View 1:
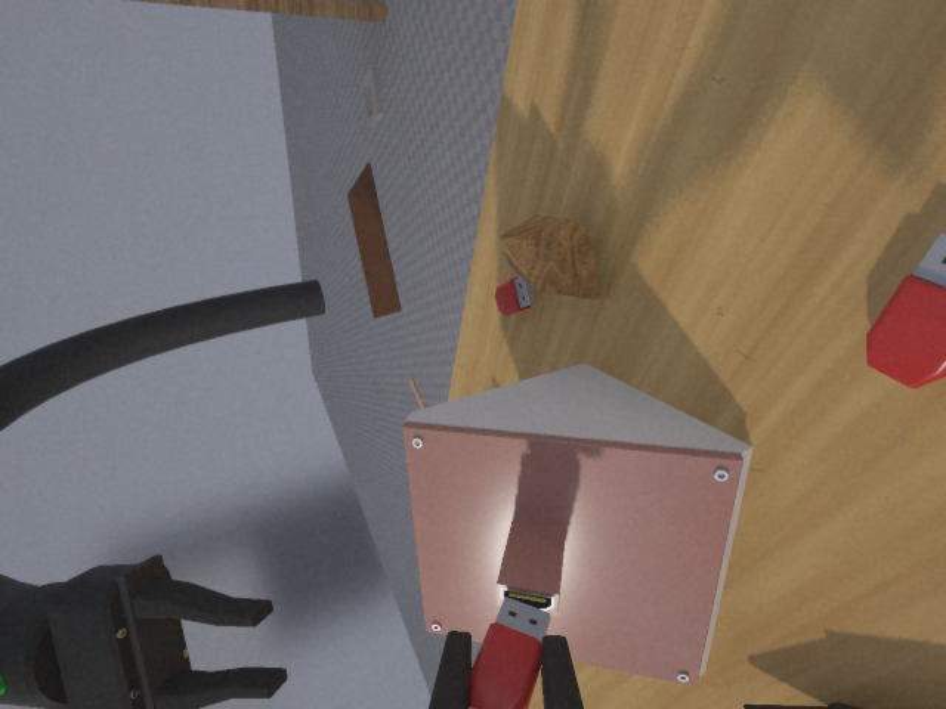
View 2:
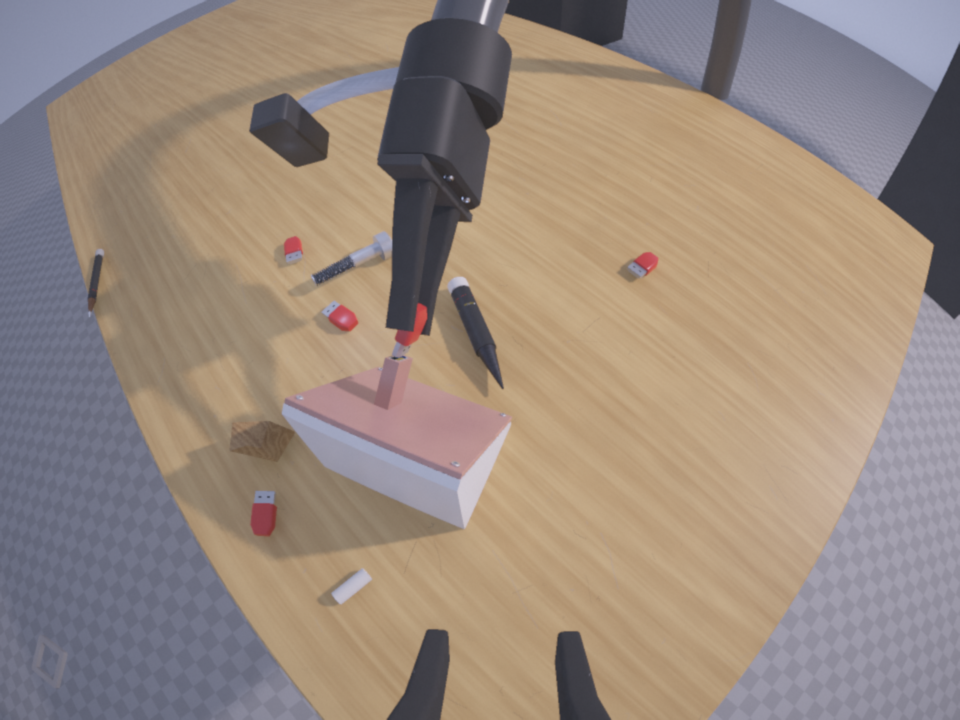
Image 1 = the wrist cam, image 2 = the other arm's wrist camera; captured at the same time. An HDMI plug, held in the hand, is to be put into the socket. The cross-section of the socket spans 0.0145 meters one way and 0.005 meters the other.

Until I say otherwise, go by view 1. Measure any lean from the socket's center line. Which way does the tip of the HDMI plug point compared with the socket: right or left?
Right
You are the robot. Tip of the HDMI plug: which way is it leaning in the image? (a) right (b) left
a
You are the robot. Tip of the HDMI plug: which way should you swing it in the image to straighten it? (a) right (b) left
b
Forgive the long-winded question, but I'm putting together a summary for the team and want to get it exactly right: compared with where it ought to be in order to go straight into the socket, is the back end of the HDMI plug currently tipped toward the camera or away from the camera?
Away
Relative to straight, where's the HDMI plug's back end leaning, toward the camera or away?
It's leaning away from the camera.
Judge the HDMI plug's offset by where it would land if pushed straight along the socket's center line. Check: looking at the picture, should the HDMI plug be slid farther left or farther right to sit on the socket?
Farther left
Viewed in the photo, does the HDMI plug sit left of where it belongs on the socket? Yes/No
No
